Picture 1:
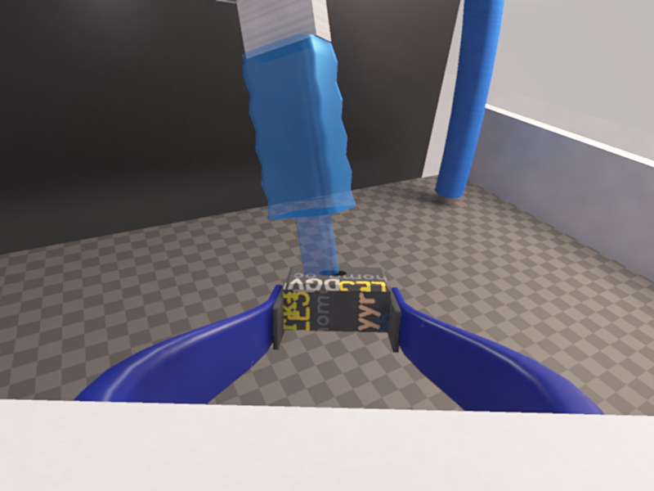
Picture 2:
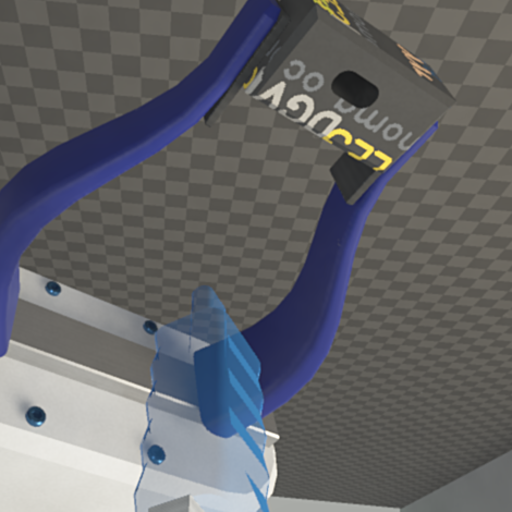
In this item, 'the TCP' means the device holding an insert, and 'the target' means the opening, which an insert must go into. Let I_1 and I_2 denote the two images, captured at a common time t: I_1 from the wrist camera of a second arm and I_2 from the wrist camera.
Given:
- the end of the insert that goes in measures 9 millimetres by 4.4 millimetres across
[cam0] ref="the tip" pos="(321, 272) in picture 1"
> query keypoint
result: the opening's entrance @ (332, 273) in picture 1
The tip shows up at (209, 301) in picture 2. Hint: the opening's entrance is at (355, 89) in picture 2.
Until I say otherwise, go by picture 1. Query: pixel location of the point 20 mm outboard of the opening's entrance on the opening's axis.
(333, 220)
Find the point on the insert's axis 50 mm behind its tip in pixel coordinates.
(288, 54)
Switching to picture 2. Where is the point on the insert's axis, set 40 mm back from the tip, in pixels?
(205, 471)
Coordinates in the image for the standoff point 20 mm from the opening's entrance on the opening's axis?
(385, 148)
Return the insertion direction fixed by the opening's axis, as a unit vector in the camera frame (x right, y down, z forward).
[-0.03, -0.61, 0.80]
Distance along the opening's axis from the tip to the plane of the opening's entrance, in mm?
18.2 mm
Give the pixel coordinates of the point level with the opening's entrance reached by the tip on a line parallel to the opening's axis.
(204, 241)
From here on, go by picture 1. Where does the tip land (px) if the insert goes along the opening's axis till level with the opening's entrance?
(320, 339)
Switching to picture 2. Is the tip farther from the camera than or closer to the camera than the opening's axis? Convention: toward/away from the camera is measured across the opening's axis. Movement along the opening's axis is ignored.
Farther
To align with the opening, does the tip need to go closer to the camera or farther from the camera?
Closer
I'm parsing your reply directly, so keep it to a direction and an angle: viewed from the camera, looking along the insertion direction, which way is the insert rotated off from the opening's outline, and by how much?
clockwise 26°
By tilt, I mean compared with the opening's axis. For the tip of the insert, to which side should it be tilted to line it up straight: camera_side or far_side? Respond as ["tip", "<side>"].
["tip", "camera_side"]
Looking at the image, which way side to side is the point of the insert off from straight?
Right
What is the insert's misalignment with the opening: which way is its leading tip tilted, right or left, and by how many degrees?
Right, 2 degrees
